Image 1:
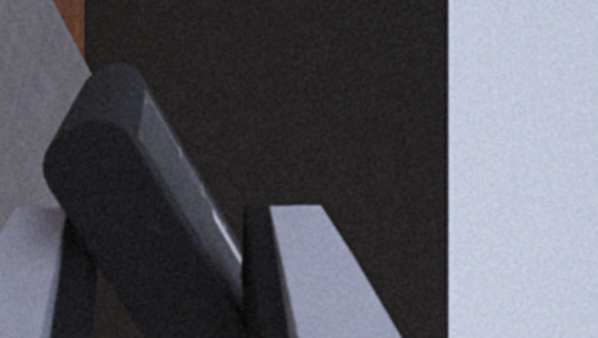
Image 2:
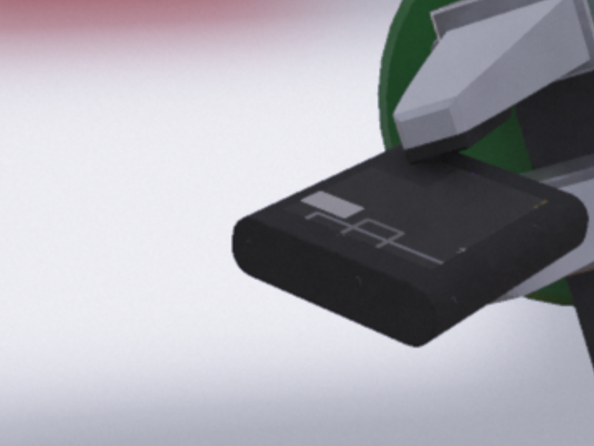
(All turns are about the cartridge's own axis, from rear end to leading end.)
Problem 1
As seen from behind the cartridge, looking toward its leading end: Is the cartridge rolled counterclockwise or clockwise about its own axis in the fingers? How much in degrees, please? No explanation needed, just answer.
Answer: counterclockwise, 30 degrees
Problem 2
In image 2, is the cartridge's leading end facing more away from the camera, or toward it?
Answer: toward
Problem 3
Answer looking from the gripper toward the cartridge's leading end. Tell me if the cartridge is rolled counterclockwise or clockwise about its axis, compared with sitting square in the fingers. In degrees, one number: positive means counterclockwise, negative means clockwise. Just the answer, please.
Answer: 30
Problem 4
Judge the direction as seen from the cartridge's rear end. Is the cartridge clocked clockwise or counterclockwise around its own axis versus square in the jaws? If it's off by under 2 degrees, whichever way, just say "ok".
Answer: counterclockwise
